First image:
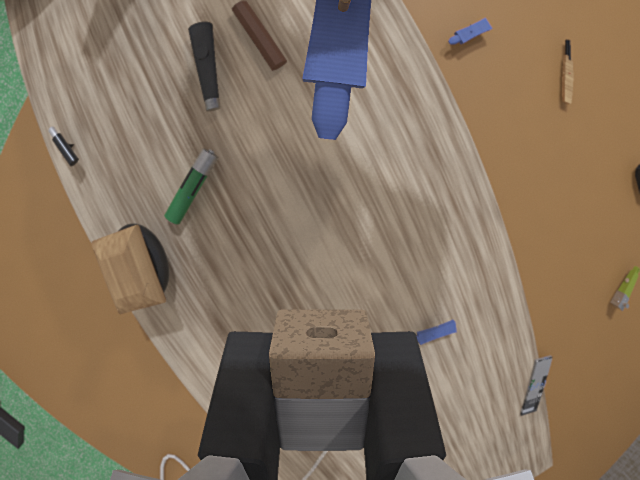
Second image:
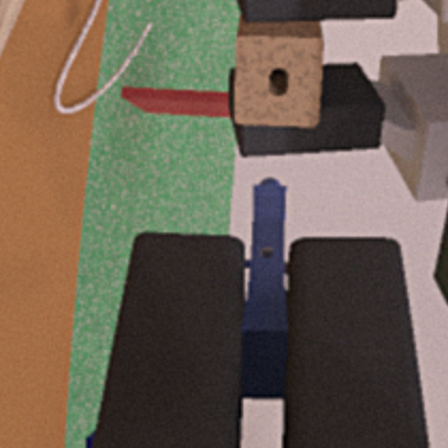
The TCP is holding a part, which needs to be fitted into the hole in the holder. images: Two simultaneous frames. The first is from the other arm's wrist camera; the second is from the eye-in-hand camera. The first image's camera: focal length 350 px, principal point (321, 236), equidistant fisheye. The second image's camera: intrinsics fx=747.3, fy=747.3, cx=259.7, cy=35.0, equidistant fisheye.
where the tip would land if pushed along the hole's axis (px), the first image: (326, 328)
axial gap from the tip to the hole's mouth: 30 mm
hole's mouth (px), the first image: (321, 332)
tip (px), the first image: (327, 138)
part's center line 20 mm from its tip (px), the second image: (266, 278)

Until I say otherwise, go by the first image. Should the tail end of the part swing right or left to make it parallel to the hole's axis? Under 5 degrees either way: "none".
left

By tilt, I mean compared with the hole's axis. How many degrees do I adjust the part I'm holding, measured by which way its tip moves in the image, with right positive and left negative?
6°
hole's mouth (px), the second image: (278, 82)
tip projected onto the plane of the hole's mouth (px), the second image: (271, 78)
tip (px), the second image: (270, 185)

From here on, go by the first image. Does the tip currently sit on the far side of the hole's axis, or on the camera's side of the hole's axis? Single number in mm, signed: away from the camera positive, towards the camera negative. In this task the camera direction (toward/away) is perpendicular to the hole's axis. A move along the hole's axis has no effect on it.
1

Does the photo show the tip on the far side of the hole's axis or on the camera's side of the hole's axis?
far side

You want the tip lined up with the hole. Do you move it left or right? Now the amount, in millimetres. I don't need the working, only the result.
1 mm left
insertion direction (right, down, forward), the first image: [0.00, 0.94, 0.34]
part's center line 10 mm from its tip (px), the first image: (335, 66)
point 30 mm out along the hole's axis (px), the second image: (278, 190)

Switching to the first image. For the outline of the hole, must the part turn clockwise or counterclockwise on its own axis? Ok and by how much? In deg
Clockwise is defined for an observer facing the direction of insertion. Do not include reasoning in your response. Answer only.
1 degree clockwise

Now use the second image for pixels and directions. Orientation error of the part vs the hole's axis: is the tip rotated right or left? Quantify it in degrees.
0 degrees

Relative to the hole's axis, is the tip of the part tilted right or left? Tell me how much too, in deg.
0 degrees
